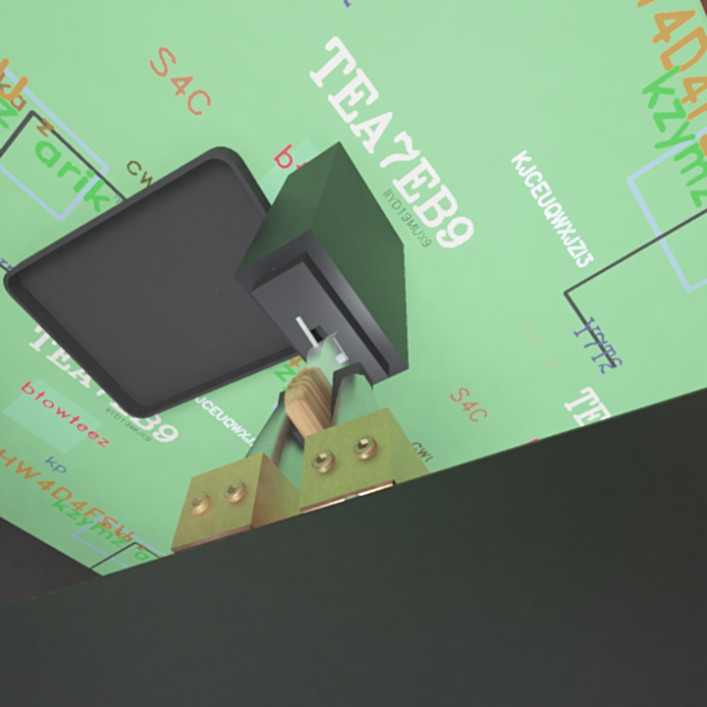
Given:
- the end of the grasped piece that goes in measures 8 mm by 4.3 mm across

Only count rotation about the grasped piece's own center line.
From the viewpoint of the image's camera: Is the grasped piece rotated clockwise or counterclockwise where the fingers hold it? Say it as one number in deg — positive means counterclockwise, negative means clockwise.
+7
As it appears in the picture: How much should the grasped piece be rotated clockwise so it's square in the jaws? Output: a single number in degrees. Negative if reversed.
+7
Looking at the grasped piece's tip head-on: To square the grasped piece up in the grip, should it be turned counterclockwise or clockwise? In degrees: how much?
Counterclockwise, 7 deg
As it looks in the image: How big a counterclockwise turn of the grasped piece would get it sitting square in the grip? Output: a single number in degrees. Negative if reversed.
-7
